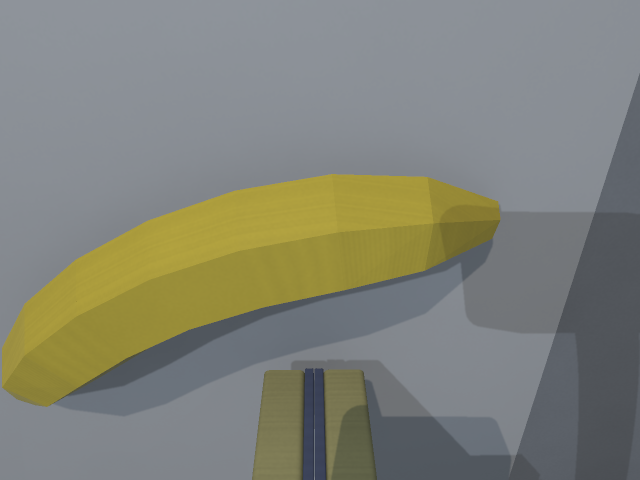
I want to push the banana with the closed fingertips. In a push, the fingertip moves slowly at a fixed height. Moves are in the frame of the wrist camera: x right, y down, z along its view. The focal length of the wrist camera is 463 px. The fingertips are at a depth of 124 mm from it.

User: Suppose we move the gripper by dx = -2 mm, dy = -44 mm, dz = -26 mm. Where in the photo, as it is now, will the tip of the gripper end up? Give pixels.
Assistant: (301, 220)

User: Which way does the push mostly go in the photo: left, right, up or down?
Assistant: up

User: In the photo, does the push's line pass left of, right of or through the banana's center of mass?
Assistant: Right of it

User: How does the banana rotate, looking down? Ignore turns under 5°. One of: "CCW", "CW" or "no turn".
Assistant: CCW

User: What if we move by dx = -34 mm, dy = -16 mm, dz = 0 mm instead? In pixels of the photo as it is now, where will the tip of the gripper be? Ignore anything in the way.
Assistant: (185, 329)

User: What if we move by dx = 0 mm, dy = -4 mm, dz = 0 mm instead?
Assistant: (314, 374)
